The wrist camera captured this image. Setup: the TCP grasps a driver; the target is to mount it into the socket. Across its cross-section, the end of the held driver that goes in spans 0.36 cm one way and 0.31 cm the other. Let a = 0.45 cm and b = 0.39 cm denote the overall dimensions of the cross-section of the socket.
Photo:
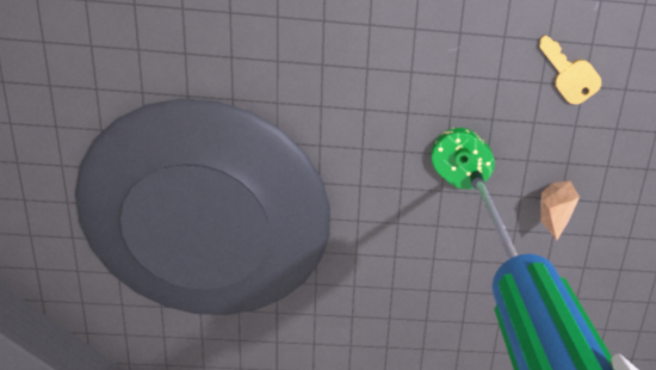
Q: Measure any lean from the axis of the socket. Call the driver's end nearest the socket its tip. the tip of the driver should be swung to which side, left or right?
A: right
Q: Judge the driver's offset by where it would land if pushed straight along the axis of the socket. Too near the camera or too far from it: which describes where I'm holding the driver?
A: Too far from it.
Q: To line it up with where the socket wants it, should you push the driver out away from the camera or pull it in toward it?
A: Pull in
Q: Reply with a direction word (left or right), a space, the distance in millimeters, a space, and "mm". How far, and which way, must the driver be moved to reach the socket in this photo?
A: left 5 mm
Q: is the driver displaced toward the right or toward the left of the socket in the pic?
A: toward the right
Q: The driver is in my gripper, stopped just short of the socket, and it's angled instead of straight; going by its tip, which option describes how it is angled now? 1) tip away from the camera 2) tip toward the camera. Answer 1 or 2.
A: 1
